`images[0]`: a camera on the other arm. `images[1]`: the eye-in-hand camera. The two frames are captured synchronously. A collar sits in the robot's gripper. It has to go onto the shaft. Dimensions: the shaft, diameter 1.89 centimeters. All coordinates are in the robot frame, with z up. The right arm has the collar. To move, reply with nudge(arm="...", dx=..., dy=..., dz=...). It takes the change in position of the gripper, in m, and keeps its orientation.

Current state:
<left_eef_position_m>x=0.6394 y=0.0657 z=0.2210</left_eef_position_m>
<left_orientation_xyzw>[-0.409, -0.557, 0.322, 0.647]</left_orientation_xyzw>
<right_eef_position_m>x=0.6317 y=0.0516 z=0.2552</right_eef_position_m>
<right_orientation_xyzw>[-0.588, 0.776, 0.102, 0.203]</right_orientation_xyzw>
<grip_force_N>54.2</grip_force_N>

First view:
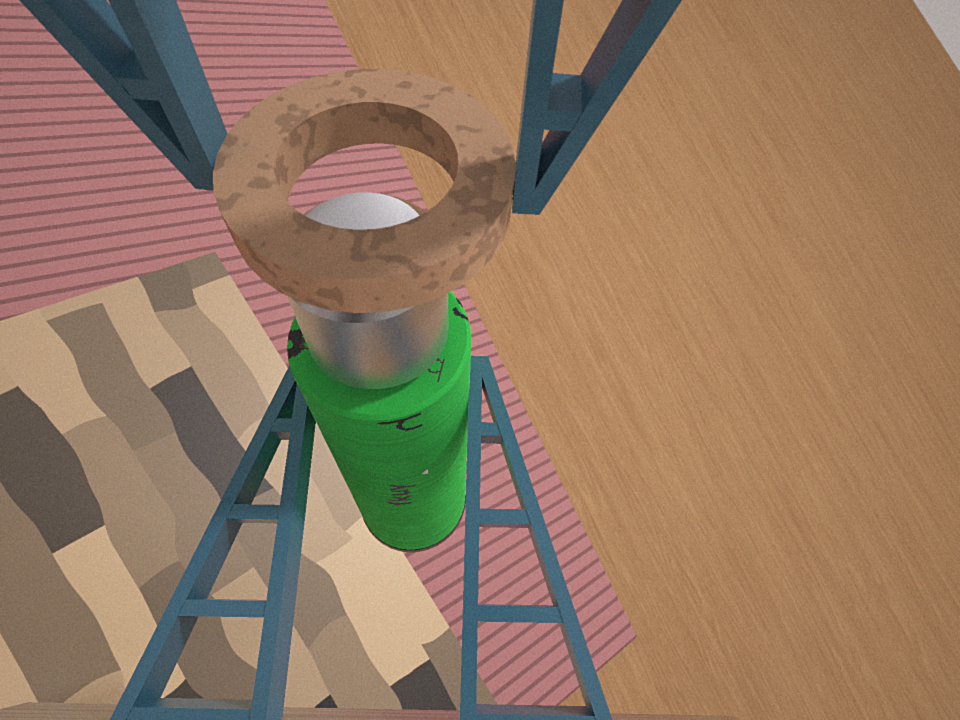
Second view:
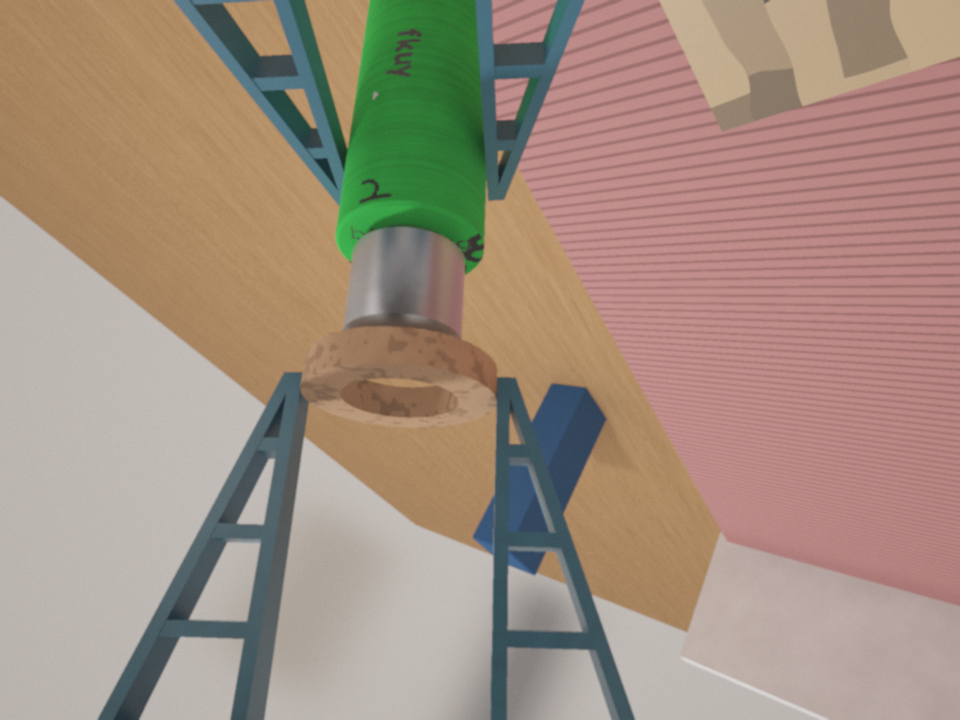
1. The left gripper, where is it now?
x=0.6394 y=0.0657 z=0.2210

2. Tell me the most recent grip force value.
54.2 N
